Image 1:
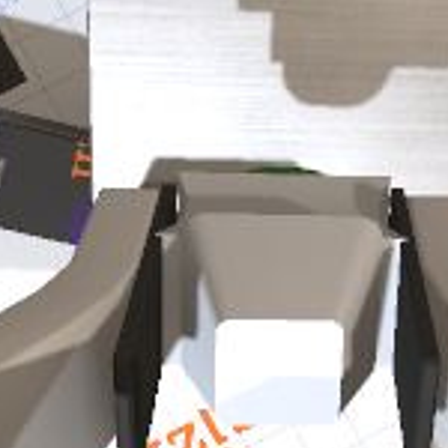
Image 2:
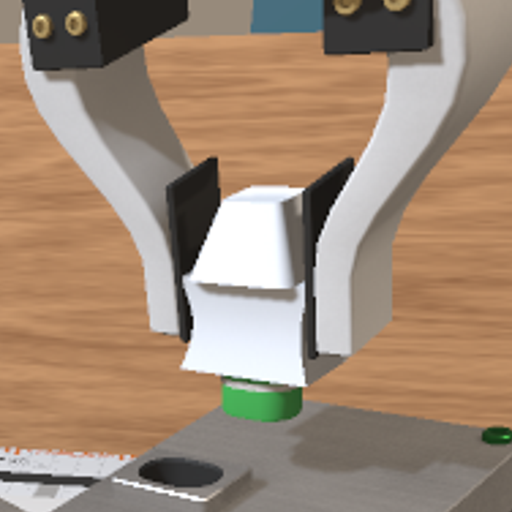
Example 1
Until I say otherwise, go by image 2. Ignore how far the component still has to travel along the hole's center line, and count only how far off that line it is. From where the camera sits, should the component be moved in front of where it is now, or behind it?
in front
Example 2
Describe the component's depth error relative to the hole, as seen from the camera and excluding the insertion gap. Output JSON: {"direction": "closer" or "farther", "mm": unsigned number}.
{"direction": "farther", "mm": 5.1}
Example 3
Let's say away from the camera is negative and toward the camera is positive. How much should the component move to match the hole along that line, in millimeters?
+5.1 mm
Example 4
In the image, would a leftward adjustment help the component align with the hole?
Yes
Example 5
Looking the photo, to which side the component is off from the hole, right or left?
Right
